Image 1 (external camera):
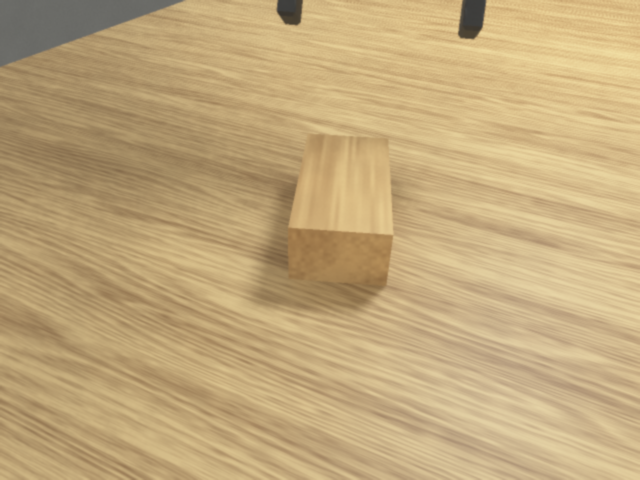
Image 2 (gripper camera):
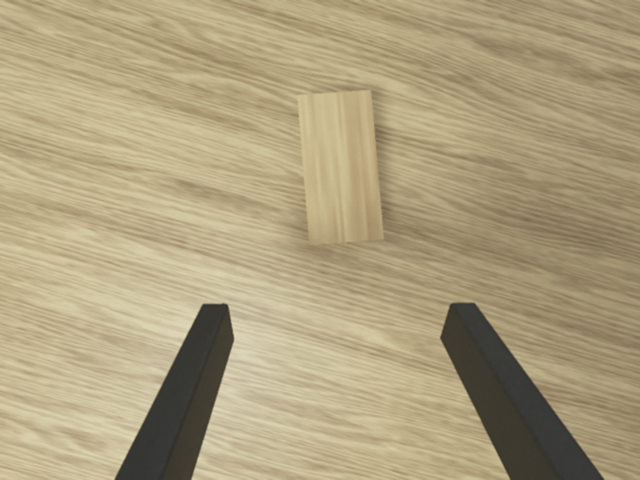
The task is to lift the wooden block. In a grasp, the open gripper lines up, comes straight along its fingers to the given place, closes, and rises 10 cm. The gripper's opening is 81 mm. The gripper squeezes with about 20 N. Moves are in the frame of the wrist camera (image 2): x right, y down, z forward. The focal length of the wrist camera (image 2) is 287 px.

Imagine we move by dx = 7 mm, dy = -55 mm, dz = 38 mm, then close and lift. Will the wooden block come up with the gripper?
No.
